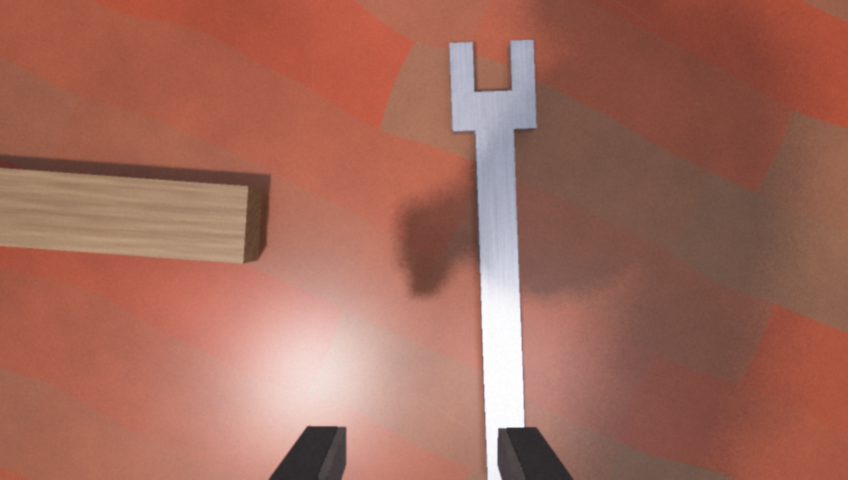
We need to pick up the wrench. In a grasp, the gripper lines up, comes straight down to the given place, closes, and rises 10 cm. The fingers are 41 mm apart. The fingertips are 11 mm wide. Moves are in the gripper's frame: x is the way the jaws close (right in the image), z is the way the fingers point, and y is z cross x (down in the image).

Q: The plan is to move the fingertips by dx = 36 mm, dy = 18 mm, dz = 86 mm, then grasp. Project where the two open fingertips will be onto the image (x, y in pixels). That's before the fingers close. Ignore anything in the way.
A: (457, 407) and (551, 408)

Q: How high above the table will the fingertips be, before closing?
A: 20 mm

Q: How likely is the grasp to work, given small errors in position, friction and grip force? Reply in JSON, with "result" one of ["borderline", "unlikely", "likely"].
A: {"result": "unlikely"}
